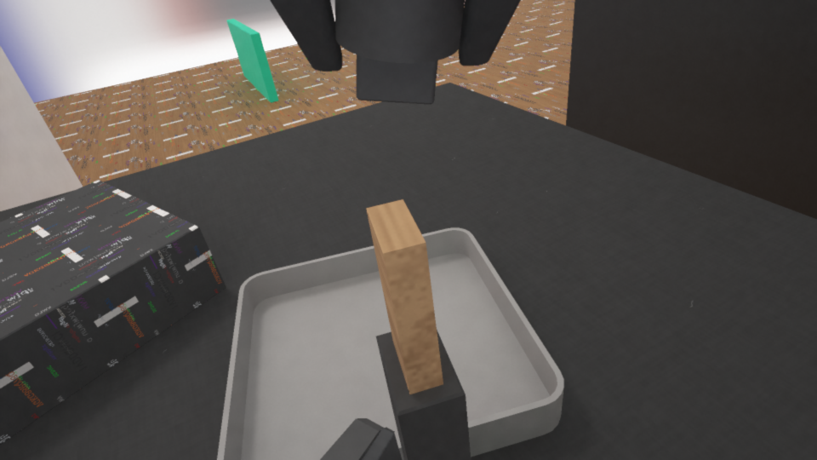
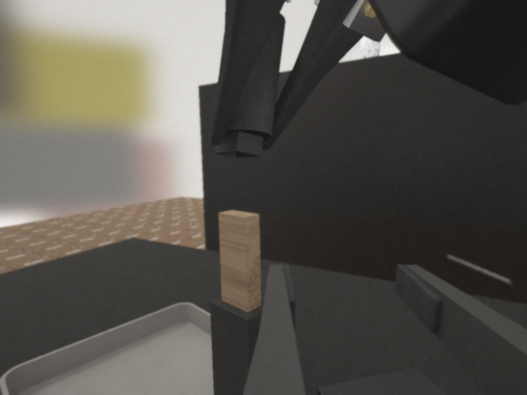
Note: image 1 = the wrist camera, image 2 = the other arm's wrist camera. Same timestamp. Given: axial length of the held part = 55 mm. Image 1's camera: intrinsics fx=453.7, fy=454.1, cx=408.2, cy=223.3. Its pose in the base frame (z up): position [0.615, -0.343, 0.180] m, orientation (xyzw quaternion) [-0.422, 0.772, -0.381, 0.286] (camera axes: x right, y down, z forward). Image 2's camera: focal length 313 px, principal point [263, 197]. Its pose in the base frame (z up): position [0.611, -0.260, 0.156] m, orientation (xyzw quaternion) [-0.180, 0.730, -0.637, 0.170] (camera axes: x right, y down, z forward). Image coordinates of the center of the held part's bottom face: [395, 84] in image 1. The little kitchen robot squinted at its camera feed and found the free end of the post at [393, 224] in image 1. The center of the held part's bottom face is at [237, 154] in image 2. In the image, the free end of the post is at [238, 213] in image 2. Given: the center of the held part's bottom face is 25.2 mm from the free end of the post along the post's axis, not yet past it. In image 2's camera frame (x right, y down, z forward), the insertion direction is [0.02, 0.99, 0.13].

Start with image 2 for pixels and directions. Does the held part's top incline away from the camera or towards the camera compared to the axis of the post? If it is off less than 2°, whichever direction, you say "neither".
Away
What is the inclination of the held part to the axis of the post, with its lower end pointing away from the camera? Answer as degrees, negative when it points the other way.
-6.5
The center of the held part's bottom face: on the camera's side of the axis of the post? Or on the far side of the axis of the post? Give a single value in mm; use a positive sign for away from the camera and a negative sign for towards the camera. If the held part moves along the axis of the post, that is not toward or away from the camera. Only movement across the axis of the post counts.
7
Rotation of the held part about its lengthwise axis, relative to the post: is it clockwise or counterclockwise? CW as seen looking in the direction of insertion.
Clockwise
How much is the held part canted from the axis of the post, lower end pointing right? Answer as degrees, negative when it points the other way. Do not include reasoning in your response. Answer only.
-8.7
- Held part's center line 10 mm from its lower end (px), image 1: [398, 24]
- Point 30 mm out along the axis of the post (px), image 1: [368, 69]
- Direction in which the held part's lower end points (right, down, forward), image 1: [-0.07, 0.85, 0.52]
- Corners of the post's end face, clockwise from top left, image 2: [218, 212], [232, 210], [259, 214], [245, 217]
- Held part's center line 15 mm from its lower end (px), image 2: [241, 121]
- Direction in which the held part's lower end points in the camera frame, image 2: [-0.12, 0.99, 0.01]
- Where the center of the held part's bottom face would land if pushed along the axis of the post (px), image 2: [238, 210]
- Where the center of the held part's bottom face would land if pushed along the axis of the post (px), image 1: [411, 205]
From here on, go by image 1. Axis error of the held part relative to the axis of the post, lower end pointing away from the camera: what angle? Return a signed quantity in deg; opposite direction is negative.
-0.7
